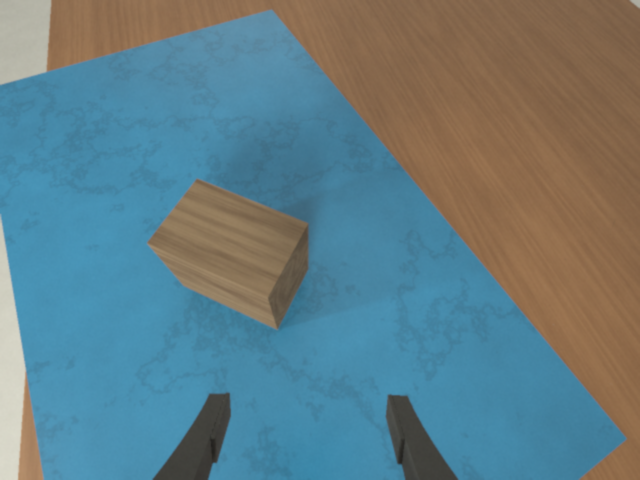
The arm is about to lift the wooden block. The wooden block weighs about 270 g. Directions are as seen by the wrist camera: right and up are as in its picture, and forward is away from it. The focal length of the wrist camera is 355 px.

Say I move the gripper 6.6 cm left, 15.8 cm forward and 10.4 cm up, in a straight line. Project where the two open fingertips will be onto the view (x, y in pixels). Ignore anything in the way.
(199, 196) and (274, 197)

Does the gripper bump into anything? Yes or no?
Yes
